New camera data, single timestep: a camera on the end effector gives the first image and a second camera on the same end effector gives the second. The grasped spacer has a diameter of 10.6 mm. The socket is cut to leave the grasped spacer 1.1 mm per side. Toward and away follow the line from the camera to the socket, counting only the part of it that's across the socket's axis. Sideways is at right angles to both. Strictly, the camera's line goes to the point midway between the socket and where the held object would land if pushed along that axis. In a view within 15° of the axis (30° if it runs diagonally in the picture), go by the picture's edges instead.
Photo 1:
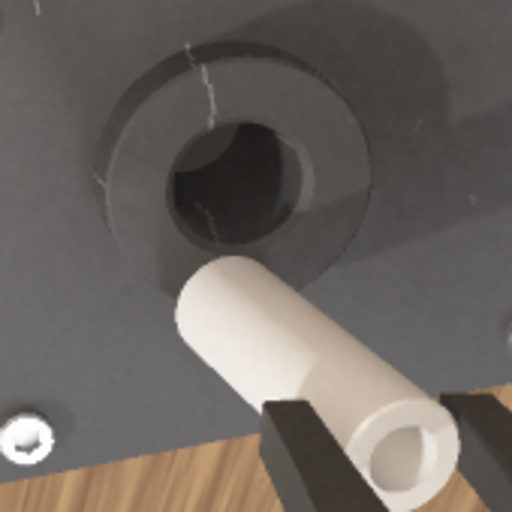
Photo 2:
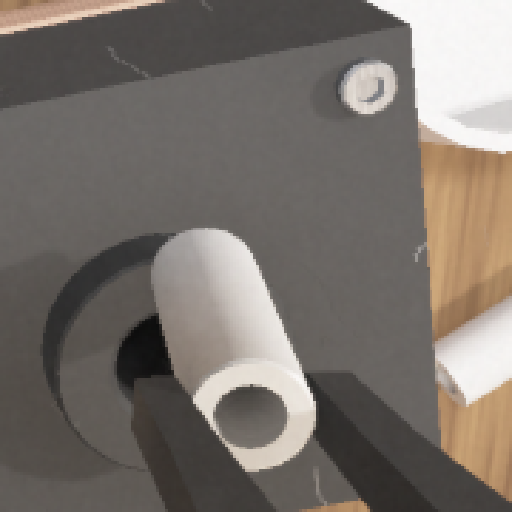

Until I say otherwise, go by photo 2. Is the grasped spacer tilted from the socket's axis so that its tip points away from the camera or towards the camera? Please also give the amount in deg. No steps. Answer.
7 degrees away

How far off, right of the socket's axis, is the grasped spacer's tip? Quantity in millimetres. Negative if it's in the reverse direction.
8

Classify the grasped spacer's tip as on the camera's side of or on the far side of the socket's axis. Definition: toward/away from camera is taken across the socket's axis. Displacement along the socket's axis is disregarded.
Camera's side

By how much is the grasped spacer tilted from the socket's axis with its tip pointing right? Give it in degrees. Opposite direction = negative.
9
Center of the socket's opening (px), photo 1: (240, 187)
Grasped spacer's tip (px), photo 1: (226, 306)
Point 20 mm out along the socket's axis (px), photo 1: (303, 263)
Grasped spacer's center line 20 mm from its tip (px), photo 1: (330, 396)
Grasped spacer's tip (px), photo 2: (203, 275)
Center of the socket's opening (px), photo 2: (176, 367)
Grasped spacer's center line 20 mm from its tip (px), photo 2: (231, 358)
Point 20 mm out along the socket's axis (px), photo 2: (241, 460)
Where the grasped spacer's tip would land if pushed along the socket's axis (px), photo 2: (196, 267)
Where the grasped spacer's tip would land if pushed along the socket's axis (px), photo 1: (220, 297)
